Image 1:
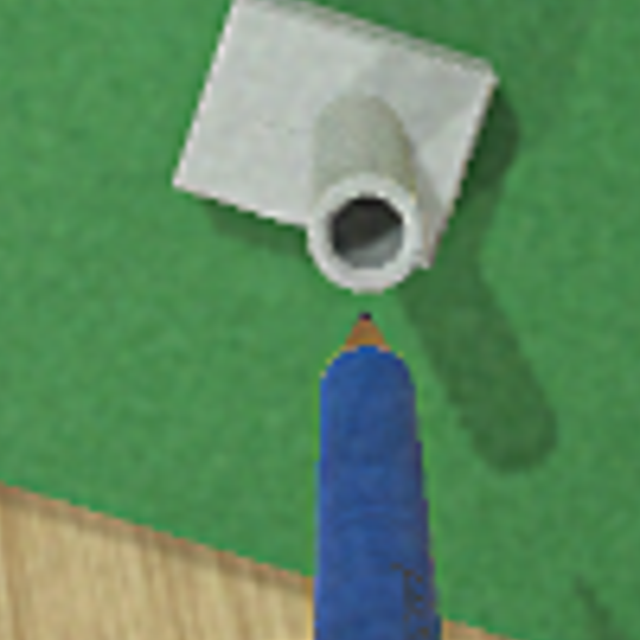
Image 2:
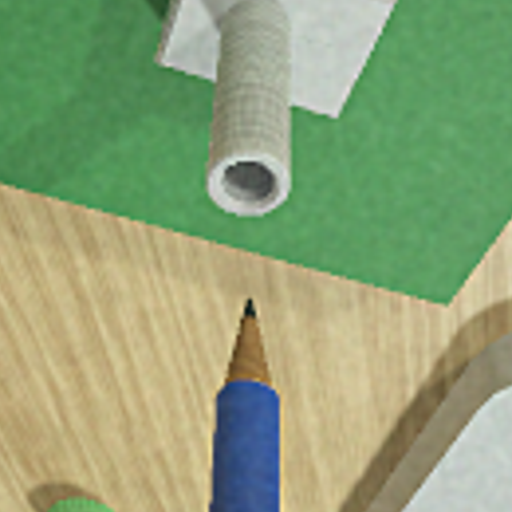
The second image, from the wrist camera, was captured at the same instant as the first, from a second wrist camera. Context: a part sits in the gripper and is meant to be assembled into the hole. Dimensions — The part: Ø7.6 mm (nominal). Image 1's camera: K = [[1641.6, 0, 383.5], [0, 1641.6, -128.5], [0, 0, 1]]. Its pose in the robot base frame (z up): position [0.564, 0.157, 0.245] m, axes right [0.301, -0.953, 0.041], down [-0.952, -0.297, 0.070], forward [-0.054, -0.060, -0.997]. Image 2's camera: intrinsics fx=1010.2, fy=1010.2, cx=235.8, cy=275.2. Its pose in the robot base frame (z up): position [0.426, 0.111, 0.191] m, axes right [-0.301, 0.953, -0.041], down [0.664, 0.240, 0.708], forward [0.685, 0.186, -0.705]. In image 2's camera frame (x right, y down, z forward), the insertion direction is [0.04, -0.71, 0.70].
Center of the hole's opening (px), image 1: (367, 235)
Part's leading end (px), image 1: (364, 314)
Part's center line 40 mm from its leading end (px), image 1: (373, 538)
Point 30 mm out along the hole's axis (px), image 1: (378, 336)
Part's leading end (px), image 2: (249, 300)
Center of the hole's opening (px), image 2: (247, 185)
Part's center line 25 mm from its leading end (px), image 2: (245, 458)
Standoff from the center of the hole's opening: 23.4 mm
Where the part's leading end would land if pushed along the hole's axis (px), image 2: (254, 184)
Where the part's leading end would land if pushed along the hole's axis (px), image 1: (357, 238)
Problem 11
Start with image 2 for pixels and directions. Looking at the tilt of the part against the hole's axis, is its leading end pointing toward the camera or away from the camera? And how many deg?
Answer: Away, 2°
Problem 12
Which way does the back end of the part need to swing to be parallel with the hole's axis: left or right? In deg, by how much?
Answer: Left, 1°
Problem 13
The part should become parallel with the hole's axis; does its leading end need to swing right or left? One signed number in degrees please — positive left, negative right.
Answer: -1
